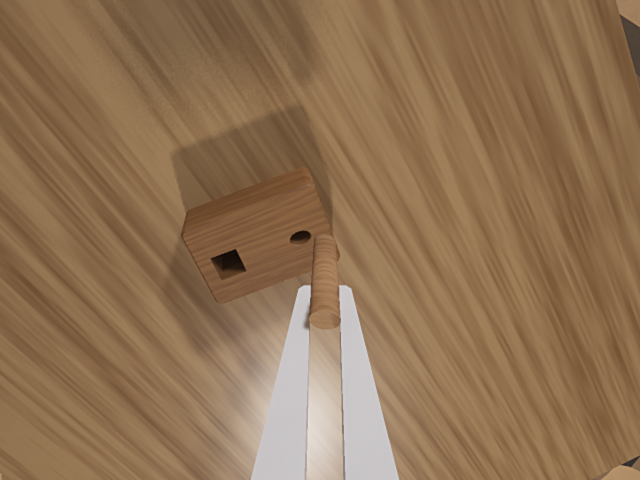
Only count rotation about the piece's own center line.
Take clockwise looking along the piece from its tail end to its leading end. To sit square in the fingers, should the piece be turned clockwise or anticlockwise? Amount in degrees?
7° anticlockwise
